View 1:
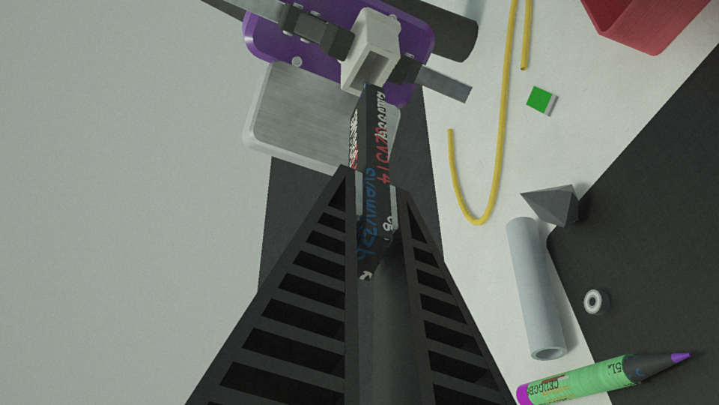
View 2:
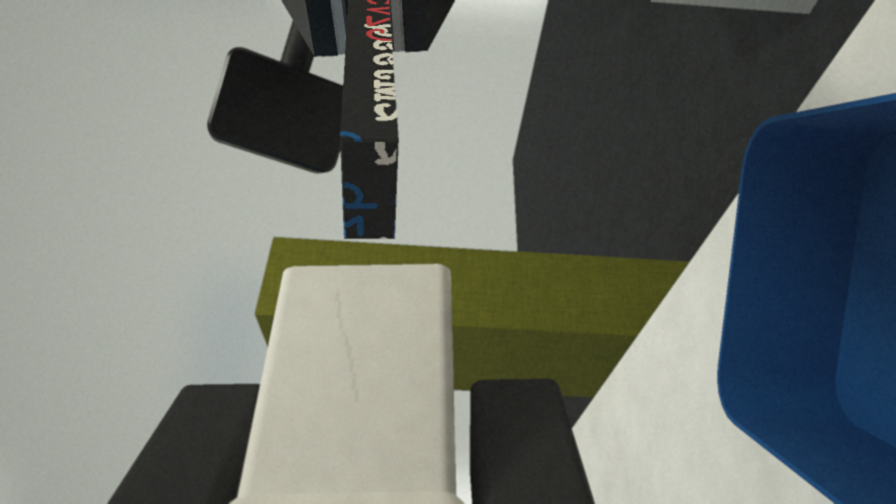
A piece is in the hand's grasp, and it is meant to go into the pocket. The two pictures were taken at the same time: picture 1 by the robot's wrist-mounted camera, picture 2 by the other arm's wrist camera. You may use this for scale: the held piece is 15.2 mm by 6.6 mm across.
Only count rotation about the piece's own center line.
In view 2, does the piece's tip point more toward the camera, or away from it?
toward
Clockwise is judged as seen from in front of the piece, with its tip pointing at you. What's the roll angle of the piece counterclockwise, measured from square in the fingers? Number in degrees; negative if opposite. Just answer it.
-5.6
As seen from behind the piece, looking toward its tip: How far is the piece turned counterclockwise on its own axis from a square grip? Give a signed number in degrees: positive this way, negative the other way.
5.6
